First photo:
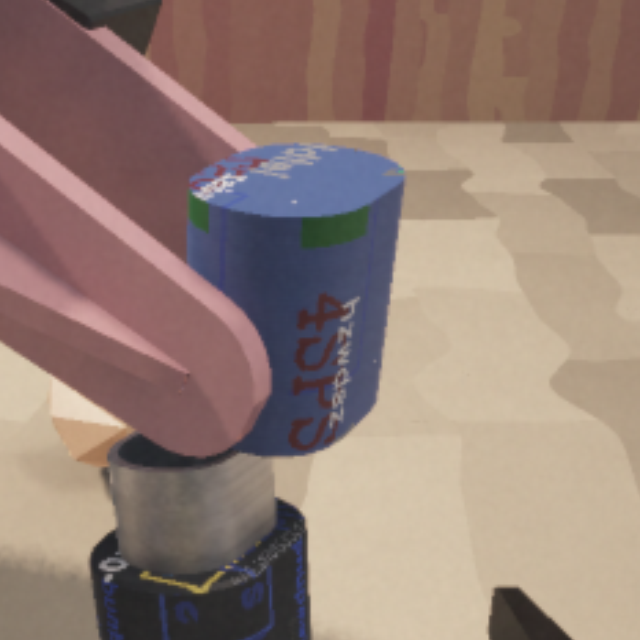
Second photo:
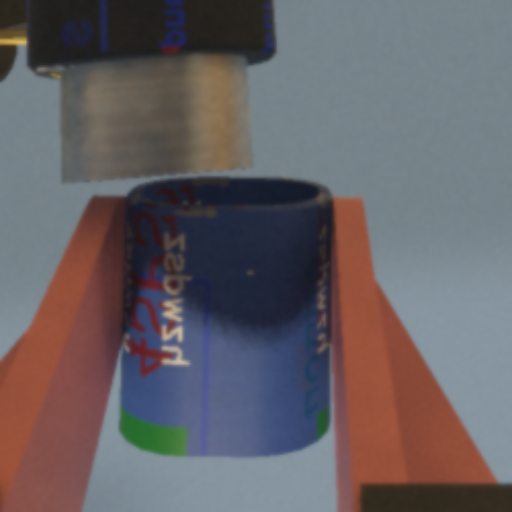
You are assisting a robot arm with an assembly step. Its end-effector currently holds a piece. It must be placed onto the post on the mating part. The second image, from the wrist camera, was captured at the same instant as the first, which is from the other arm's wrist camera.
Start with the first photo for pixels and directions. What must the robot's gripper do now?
Swing the piece's back end 6° left and 10° away from the camera, pivoting on its leading end. Move the piece 11 mm left and 2 mm towards the camera. Then slide it straight on.
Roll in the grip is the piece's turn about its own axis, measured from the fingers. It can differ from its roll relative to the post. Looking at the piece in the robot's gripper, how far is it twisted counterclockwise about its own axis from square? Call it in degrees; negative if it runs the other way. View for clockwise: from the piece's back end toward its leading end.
0
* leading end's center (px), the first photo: (282,405)
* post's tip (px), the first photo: (190,438)
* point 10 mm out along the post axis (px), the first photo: (183,357)
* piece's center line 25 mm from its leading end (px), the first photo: (296,197)
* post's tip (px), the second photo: (159,175)
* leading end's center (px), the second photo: (230,190)
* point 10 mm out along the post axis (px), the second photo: (162,266)
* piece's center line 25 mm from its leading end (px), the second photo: (226,399)
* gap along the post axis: 3 mm
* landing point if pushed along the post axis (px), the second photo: (229,170)
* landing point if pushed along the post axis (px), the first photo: (283,425)
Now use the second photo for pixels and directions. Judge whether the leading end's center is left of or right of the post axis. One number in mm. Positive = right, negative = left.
9
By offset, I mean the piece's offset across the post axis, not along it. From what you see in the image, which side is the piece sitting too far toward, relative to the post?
The right
